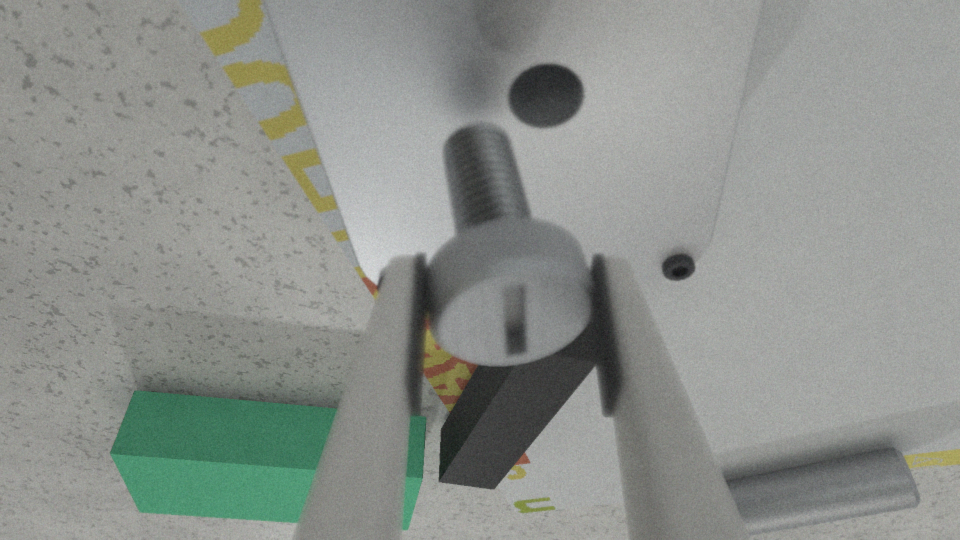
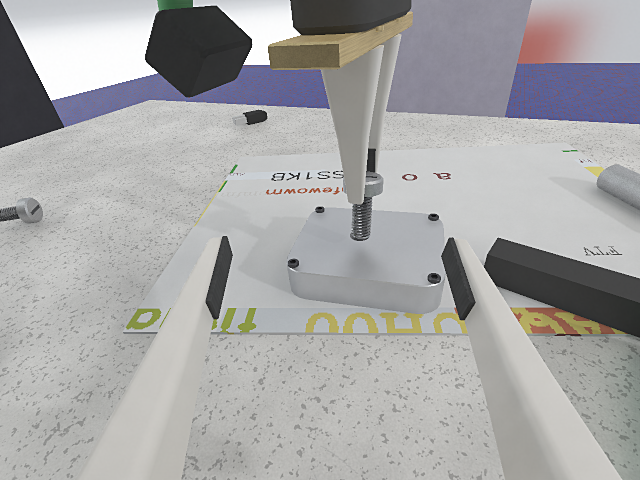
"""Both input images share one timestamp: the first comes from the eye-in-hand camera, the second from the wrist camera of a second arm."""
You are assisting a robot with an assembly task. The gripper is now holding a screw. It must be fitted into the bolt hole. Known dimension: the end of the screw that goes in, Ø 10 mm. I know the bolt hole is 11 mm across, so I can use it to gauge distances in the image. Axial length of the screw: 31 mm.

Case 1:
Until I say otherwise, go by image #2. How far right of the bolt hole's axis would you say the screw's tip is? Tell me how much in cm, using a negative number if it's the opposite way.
0.1
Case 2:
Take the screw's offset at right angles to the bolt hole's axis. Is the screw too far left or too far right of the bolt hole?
right
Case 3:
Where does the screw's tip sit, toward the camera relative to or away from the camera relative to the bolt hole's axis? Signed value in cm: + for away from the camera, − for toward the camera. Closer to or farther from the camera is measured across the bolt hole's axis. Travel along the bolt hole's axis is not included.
-1.1
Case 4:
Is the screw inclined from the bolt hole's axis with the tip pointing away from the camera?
No
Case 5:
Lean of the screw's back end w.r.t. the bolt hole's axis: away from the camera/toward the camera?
Away
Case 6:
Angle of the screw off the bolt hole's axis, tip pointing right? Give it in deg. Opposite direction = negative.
-2
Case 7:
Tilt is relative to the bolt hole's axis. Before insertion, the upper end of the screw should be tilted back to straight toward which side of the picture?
Left
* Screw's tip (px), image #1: (476, 149)
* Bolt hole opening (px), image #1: (546, 97)
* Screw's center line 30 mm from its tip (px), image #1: (514, 318)
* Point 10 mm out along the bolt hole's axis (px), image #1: (550, 140)
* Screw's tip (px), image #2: (361, 234)
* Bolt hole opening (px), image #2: (359, 235)
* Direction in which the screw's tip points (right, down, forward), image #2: [0.02, 0.88, 0.47]
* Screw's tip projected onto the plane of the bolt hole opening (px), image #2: (361, 246)
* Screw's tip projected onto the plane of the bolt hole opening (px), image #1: (476, 116)
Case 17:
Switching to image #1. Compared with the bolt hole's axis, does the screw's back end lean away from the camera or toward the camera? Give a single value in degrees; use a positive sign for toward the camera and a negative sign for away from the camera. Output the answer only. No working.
-1
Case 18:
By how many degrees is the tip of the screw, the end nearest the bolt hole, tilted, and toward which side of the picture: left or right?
8° to the left
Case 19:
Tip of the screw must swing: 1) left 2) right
2
